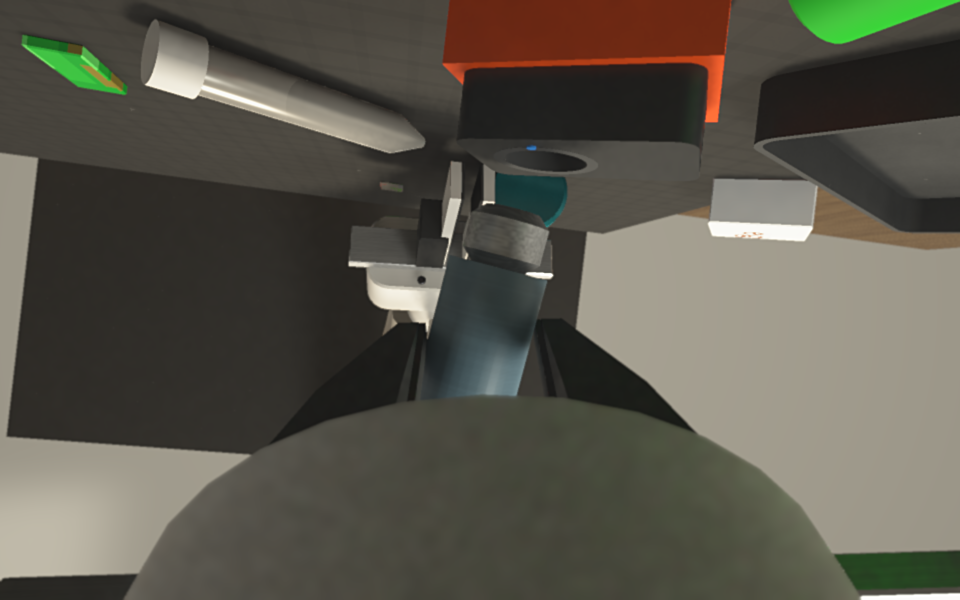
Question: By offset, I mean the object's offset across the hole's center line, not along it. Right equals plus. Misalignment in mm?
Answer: -6.2 mm
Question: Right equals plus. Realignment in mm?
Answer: 6.2 mm
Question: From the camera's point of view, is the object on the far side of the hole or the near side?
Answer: The far side
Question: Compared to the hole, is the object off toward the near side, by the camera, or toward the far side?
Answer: Toward the far side, 3.1 mm.
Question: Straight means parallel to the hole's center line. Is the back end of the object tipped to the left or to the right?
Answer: left
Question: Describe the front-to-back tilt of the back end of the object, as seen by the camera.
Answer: Leaning away from the camera
